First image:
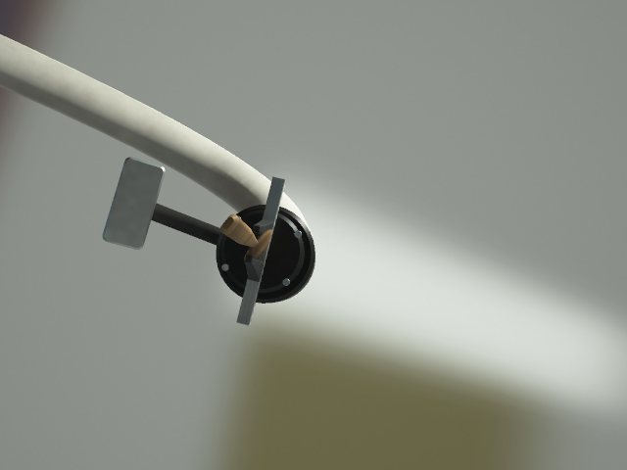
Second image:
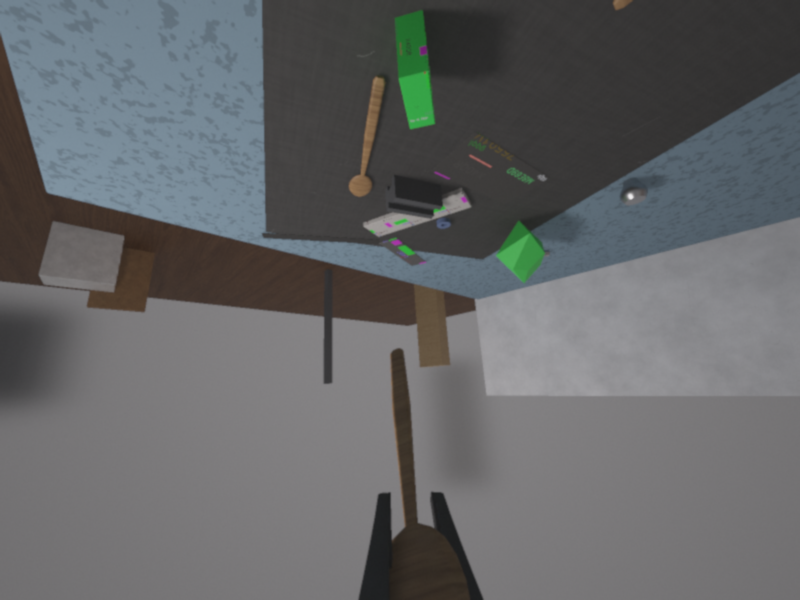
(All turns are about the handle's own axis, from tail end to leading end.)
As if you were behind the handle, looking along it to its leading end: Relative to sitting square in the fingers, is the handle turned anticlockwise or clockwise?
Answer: anticlockwise

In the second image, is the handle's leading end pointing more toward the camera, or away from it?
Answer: away
